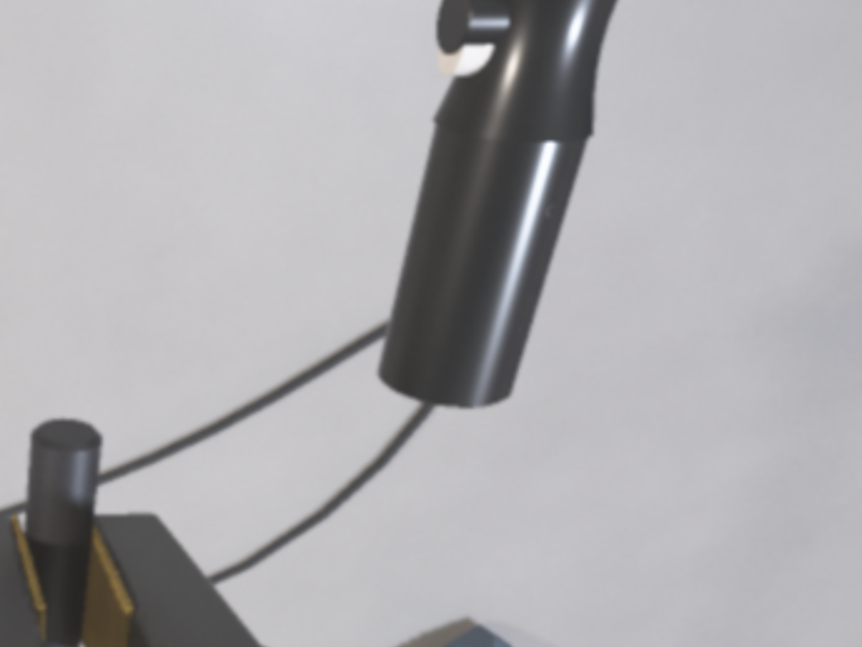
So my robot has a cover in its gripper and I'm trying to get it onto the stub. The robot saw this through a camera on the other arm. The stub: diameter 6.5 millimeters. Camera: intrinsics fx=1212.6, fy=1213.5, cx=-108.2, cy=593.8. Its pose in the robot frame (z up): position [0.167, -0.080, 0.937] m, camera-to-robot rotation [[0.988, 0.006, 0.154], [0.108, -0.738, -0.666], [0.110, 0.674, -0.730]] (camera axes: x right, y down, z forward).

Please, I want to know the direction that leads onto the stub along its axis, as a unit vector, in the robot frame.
[0.09, -0.98, 0.17]

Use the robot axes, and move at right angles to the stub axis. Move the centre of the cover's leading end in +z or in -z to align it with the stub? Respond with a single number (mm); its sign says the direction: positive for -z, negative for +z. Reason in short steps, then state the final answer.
Move right ≈ -31.4 mm, along [0.90, 0.15, 0.41]
Move away from the camera ≈ -10.8 mm, along [0.42, -0.12, -0.90]
z: -31.4 × 0.41 + -10.8 × -0.9 = -3.2 mm
So: 3.2

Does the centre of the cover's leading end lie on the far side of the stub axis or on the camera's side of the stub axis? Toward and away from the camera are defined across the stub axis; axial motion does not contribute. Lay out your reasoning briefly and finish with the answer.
Leading end at (442, 383), stub at (67, 430)
Gap along the axis ≈ 4.4 mm
Pushed straight on, it lands at (430, 428)
Its miss has a component of 48.8 px away from the camera
Scale that way ≈ 4.53 px/mm
Offset = 48.8 / 4.53 = 10.8 mm
So: far side

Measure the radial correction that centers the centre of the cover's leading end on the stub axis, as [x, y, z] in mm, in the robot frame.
[-32.9, -3.4, -3.1]

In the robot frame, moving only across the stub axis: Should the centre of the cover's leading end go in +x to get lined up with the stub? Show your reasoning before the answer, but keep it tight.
Move right ≈ -31.4 mm, along [0.90, 0.15, 0.41]
Move away from the camera ≈ -10.8 mm, along [0.42, -0.12, -0.90]
x: -31.4 × 0.9 + -10.8 × 0.42 = -32.8 mm
So: no
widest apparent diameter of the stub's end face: 60 px
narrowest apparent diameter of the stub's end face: 25 px
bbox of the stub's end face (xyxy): [37, 418, 97, 443]
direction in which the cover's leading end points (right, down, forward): [0.00, 0.84, 0.54]
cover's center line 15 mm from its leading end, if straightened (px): (487, 213)
